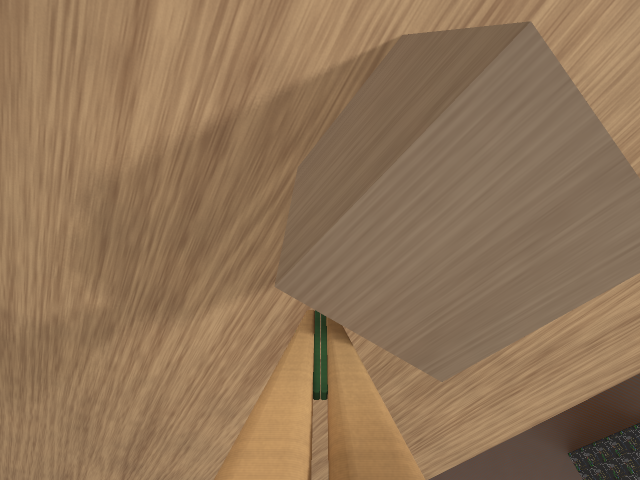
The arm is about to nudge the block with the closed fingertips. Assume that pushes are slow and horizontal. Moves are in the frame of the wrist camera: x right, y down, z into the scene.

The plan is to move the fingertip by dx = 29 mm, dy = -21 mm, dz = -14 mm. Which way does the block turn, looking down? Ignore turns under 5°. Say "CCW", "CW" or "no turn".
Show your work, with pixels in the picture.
The push goes from [320, 313] to [405, 261].
In the picture, it goes mostly right.
The center of mass is at [420, 192]. Projected to the push's height, it's at [436, 216].
The push's line passes below the center of mass.
Pushing right, below the center of mass, turns it counterclockwise.
Answer: CCW

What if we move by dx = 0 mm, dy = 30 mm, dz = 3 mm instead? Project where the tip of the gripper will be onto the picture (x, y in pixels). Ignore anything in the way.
[320, 387]

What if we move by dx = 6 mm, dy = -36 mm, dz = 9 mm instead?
[335, 222]

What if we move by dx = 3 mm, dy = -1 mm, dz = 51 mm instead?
[326, 288]

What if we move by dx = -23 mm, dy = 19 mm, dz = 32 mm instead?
[274, 335]

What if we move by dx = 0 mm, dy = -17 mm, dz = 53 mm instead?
[320, 259]

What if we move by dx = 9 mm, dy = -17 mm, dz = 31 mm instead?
[339, 264]

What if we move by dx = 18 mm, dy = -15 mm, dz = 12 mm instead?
[363, 271]

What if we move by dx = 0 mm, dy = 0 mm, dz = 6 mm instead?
[320, 310]
